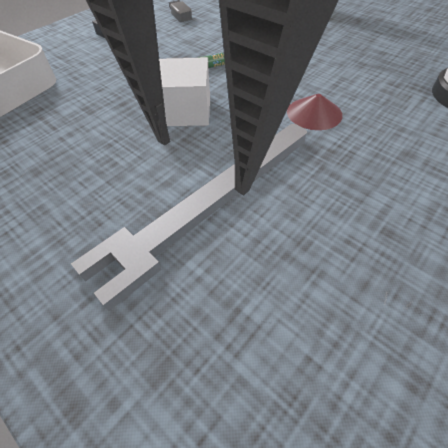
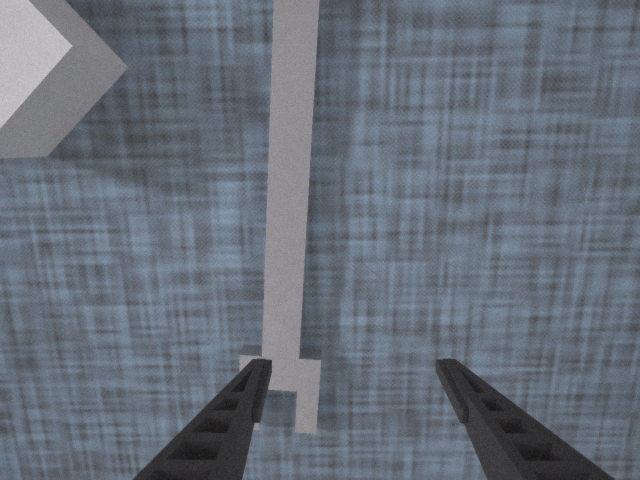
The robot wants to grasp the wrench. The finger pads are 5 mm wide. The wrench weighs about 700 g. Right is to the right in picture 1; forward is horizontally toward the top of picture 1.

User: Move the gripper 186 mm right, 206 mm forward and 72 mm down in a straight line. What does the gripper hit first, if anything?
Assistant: Nothing
